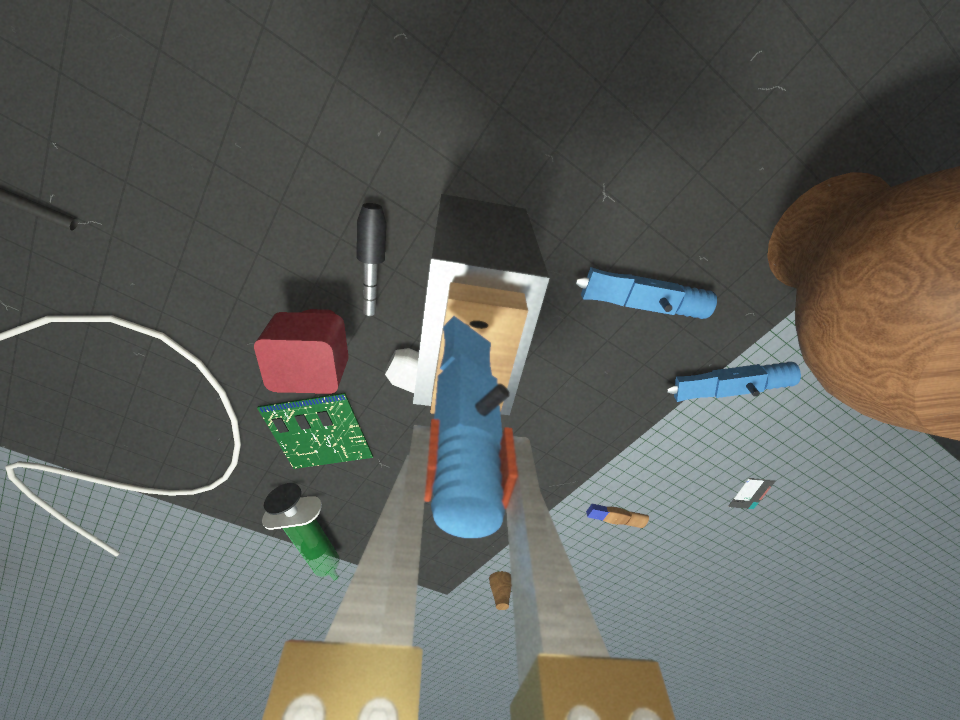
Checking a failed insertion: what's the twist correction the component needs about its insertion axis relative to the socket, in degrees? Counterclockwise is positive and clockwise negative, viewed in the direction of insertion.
31.0°

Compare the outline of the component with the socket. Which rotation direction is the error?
Clockwise

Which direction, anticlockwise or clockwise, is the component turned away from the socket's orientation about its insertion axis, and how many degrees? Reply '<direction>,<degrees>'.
clockwise,31.0

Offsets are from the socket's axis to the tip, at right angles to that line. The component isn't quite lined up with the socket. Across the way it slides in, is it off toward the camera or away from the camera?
toward

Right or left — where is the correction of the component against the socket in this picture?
Right

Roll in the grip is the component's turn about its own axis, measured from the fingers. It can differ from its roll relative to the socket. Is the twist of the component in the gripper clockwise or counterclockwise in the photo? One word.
clockwise
